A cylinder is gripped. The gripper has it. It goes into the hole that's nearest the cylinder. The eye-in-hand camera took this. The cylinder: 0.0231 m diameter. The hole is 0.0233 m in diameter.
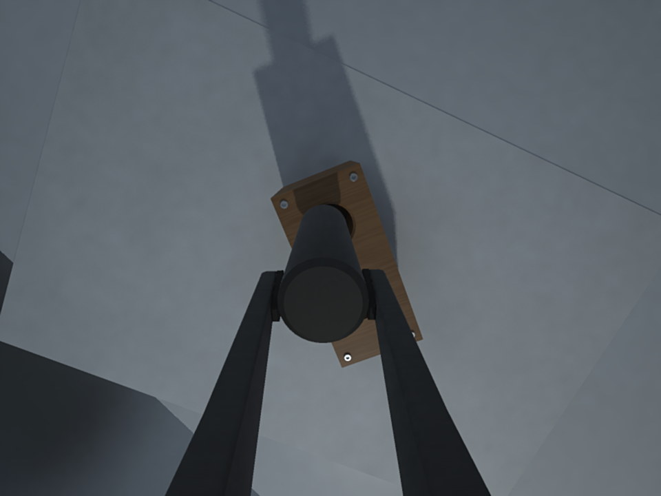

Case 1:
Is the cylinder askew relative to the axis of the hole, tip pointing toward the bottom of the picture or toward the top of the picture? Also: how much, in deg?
0°
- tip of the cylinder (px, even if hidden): (323, 227)
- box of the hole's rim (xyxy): [309, 204, 353, 247]
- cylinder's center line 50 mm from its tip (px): (323, 253)
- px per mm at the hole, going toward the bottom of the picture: 1.9
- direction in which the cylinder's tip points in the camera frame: [0.00, -0.24, 0.97]
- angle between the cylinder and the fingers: 16°
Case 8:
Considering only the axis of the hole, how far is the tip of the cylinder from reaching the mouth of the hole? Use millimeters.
Can't tell exactly from nearly end-on: about 0 to 19 mm. A look from the side would help.
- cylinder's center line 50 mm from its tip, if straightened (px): (323, 252)
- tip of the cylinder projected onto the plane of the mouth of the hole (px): (323, 223)
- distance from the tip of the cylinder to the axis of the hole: 4.5 mm
